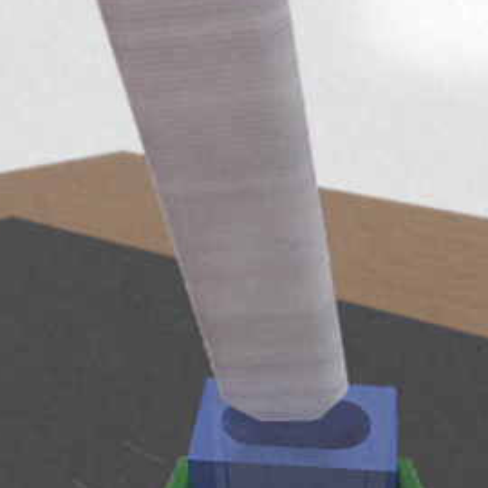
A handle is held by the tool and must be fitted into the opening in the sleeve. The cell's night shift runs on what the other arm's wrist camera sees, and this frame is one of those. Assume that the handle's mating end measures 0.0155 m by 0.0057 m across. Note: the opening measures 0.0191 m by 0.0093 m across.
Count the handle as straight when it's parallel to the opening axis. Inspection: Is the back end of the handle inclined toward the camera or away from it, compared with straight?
The back end is inclined 6° toward the camera.

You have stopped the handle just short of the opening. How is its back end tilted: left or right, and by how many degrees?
Left, 9°

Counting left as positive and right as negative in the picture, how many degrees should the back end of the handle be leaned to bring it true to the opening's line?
-9°

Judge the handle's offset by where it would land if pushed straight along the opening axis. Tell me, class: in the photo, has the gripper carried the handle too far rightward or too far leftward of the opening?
It has carried it too far leftward.

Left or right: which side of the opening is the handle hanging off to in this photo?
left

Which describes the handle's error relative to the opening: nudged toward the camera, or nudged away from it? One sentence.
It's nudged toward the camera.

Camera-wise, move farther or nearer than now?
Farther

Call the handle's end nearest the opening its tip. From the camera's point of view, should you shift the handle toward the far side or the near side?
The far side
